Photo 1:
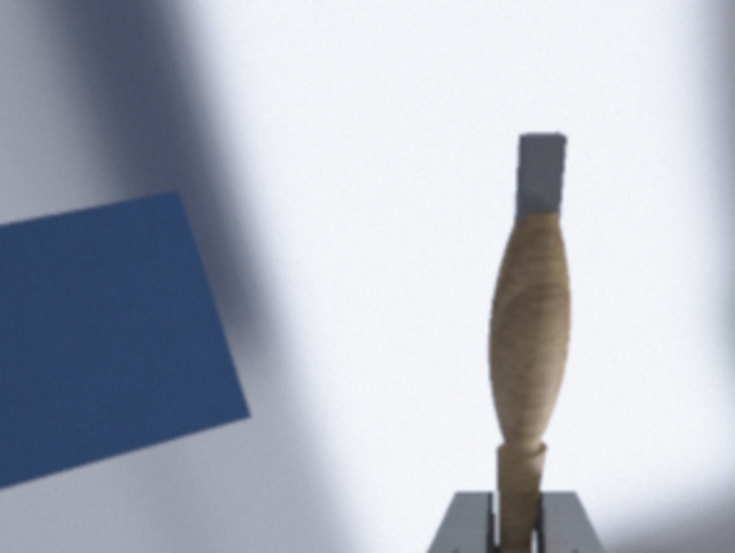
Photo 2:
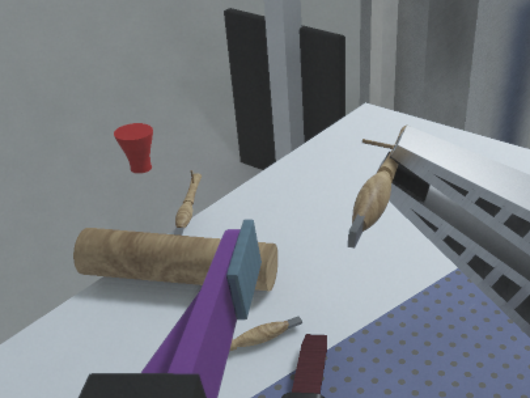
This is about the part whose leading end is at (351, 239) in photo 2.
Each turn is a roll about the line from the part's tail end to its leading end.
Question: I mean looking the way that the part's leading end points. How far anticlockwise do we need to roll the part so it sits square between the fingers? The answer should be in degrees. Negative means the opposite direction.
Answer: 24
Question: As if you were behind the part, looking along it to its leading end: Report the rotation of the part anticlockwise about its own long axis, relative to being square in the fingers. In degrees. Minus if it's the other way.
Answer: -24
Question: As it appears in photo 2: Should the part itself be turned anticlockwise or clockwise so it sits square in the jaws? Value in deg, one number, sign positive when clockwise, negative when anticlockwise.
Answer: 24
